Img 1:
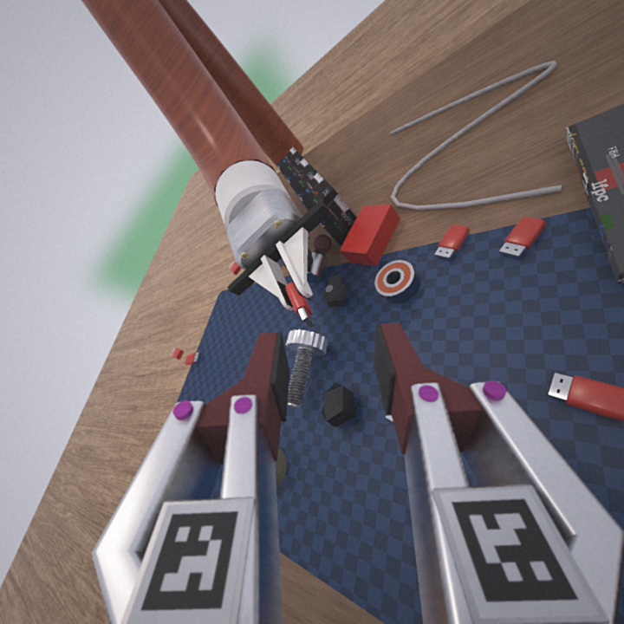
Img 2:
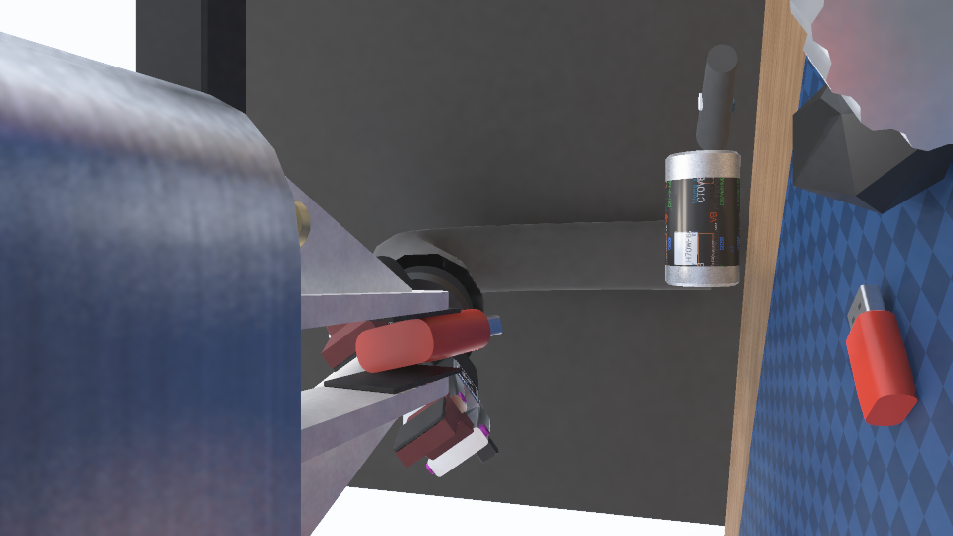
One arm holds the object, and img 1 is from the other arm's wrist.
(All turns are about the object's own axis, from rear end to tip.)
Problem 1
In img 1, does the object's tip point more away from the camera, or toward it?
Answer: toward
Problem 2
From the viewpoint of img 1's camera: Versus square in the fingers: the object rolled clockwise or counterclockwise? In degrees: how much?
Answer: 14 degrees clockwise
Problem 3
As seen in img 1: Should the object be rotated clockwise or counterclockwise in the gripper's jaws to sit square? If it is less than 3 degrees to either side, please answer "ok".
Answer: counterclockwise
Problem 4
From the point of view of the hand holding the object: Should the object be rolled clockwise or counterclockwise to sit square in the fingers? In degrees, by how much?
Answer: 14 degrees clockwise
